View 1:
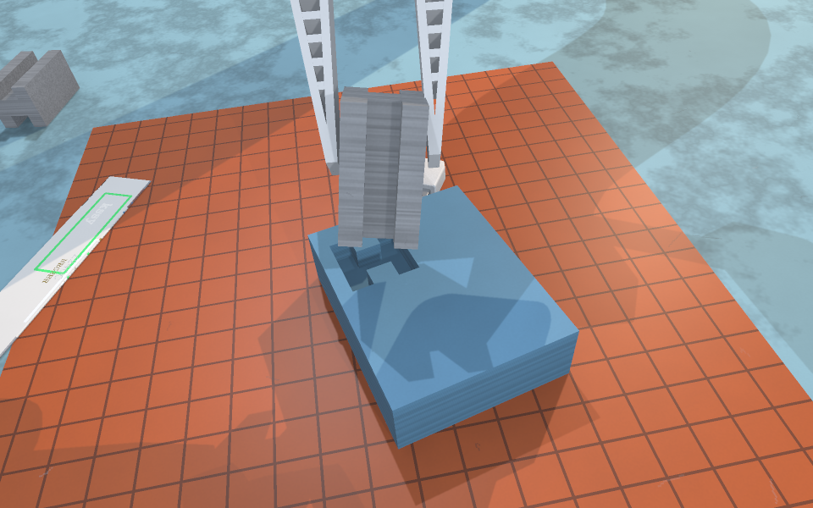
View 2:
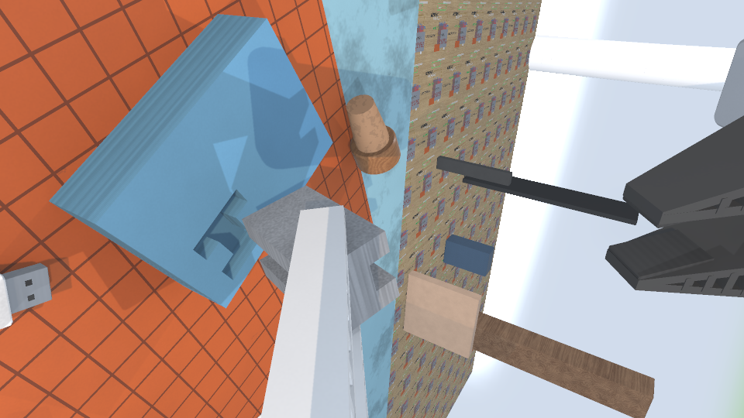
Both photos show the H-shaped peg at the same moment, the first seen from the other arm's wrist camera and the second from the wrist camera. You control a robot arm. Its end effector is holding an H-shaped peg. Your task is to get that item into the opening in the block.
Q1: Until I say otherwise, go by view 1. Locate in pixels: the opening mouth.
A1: [373, 256]

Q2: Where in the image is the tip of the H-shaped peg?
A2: [377, 232]

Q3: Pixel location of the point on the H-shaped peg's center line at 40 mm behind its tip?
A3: [383, 123]

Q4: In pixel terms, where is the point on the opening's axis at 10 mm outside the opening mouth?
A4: [370, 238]

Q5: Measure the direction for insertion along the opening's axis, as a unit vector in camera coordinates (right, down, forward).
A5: [0.06, 0.70, 0.71]

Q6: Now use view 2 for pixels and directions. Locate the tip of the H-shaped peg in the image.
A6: [285, 231]

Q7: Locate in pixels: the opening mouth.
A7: [234, 236]

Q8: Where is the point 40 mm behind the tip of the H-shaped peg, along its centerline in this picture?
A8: [342, 275]

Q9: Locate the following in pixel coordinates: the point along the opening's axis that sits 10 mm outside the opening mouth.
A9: [252, 243]

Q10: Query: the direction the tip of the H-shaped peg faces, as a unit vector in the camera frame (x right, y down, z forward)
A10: [-0.60, -0.32, 0.73]

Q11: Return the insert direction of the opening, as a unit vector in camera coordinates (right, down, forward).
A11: [-0.85, -0.26, 0.46]

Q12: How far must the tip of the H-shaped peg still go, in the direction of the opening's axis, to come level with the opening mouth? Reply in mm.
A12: 21 mm

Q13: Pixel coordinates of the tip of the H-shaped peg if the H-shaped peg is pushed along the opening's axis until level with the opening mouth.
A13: [247, 216]

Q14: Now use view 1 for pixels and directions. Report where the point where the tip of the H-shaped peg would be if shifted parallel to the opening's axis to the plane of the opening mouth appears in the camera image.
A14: [383, 271]

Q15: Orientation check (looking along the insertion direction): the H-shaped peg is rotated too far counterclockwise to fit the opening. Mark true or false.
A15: False

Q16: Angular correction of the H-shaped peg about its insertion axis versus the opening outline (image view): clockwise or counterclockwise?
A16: counterclockwise

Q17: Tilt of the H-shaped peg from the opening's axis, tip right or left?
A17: Left

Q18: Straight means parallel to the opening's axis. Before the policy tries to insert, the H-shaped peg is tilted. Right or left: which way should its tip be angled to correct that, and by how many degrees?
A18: Right, 10 degrees

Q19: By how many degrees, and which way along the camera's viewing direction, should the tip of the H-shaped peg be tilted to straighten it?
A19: 19° away from the camera

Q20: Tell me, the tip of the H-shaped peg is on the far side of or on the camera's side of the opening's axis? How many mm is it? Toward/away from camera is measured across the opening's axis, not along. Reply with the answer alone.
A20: Camera's side, 9 mm

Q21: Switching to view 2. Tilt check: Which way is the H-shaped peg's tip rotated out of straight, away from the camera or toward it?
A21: The tip is rotated 19° away from the camera.

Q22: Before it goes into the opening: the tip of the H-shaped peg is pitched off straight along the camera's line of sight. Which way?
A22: Away from the lens
